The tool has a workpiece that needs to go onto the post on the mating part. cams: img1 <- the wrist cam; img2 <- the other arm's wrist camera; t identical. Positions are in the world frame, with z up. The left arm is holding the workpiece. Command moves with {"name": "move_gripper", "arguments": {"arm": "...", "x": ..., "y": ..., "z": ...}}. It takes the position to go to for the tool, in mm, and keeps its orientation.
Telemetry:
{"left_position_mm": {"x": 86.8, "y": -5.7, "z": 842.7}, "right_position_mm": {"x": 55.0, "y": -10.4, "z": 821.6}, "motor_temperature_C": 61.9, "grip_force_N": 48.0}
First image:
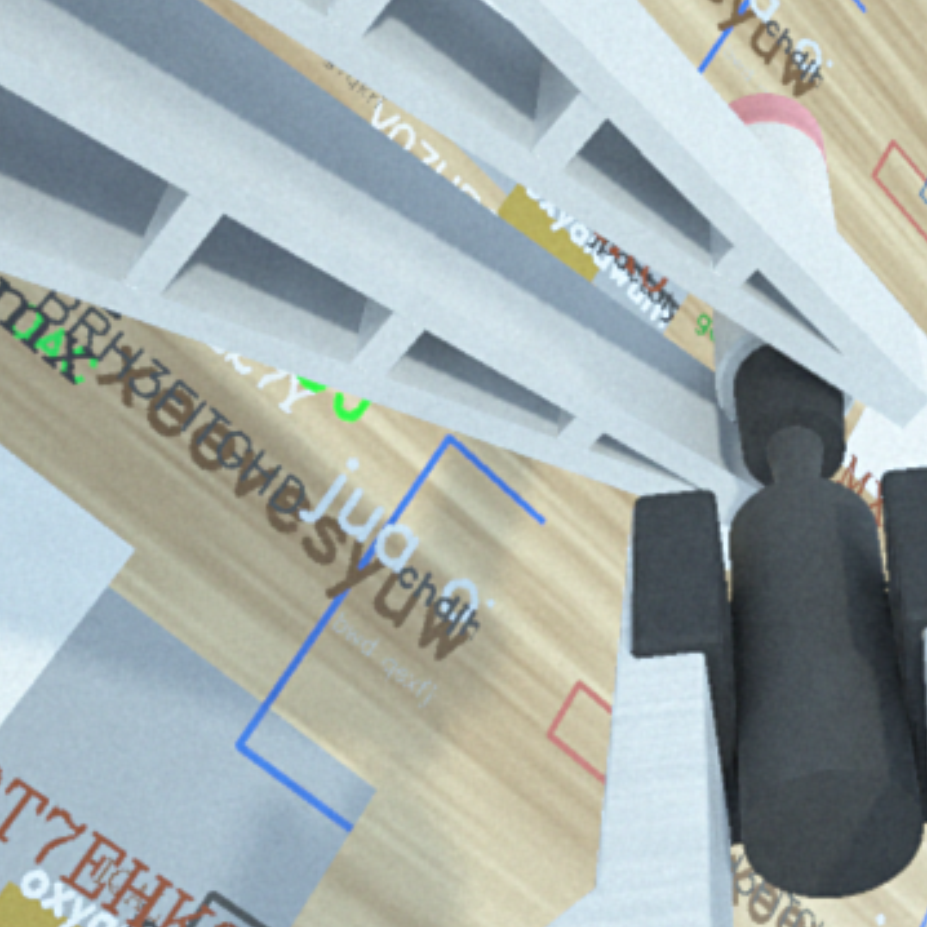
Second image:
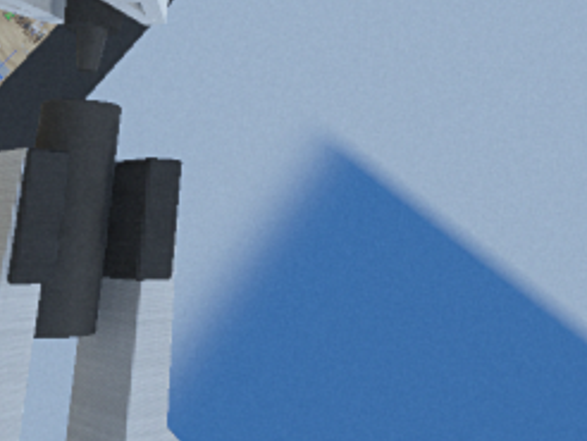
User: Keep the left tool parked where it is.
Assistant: {"name": "move_gripper", "arguments": {"arm": "left", "x": 86.8, "y": -5.7, "z": 842.7}}
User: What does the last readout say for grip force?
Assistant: 48.0 N
